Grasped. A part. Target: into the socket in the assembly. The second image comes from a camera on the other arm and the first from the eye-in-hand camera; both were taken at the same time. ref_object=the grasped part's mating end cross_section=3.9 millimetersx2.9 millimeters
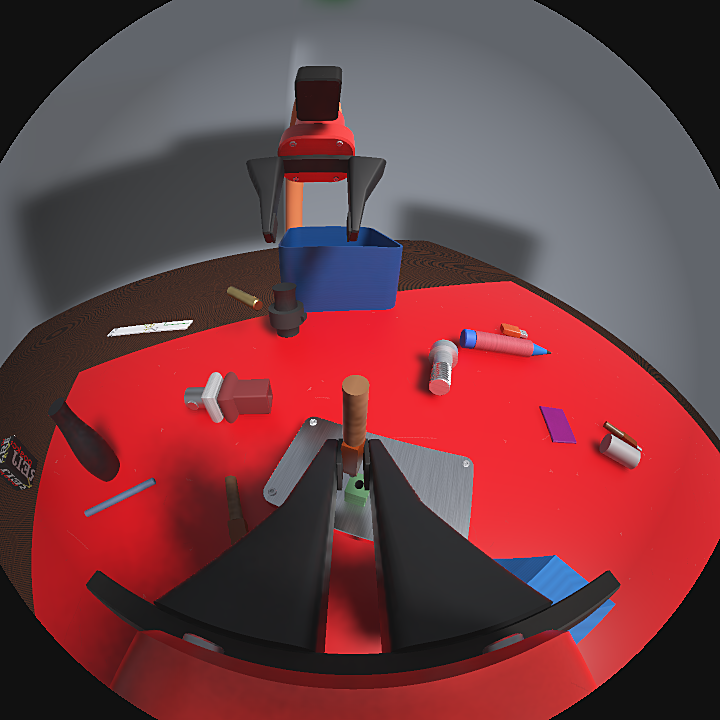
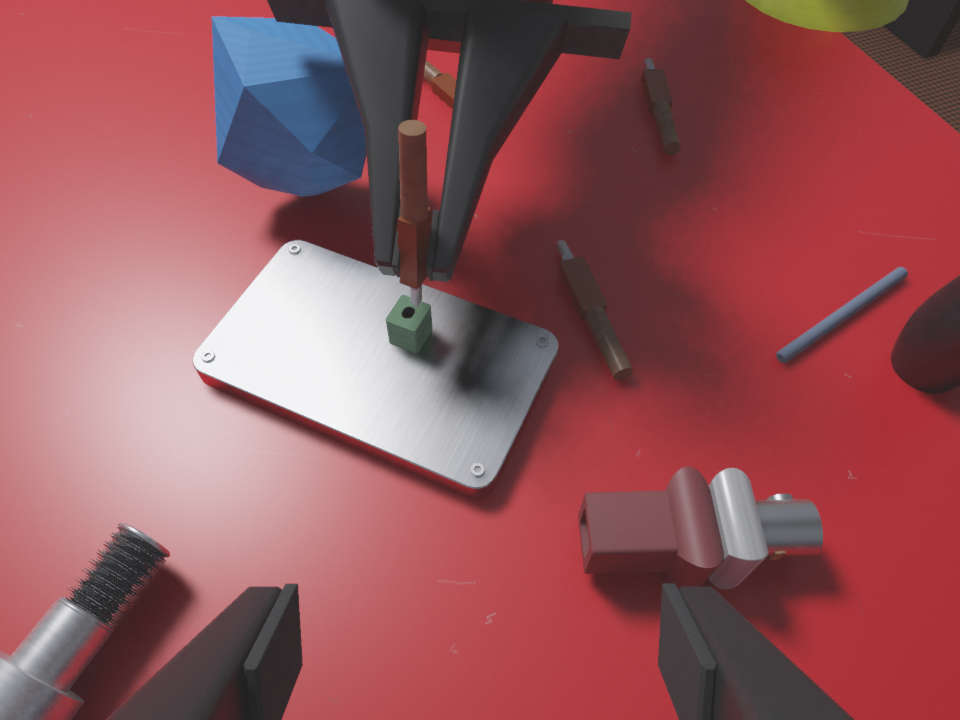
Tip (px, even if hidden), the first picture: (352, 474)
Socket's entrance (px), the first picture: (359, 484)
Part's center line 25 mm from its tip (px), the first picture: (353, 449)
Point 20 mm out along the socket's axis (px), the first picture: (362, 463)
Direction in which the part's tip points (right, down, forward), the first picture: [-0.01, 0.72, 0.69]
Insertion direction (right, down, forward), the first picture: [-0.05, 0.79, 0.61]
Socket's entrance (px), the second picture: (408, 312)
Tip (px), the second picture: (416, 303)
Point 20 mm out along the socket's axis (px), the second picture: (402, 269)
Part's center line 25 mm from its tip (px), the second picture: (415, 239)
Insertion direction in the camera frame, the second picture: [-0.01, 0.56, 0.83]
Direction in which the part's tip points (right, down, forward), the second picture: [-0.05, 0.64, 0.77]
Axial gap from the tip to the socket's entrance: 6.9 mm
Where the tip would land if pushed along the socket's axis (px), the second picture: (418, 317)
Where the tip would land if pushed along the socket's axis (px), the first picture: (352, 481)
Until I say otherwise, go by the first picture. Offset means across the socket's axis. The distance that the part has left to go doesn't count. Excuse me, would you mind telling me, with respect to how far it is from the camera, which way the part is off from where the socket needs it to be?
Too far from the camera
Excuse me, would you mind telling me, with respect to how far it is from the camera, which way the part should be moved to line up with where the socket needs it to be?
Nearer the camera
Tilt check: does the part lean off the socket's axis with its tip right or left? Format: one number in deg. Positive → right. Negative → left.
1
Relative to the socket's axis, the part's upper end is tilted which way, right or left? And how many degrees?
Left, 1°
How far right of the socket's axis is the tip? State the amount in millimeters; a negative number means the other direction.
-3.5
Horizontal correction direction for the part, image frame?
right
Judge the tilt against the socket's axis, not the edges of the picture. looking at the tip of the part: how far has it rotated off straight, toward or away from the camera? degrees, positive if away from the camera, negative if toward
+6°
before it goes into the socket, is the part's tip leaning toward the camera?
no
